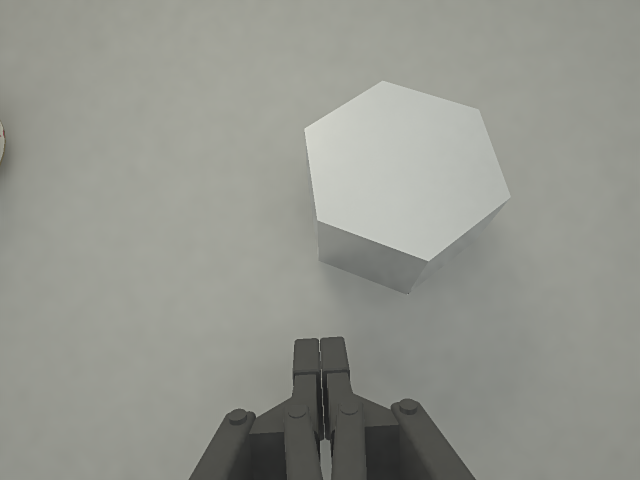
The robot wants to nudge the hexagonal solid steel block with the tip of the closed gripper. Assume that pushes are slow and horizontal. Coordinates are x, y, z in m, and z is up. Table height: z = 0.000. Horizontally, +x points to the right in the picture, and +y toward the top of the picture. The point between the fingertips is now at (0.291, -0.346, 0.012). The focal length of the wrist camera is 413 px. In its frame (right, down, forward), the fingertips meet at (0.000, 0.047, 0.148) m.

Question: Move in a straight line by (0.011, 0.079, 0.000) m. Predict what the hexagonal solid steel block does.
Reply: It slides, and turns clockwise by about 40° (seen from above).
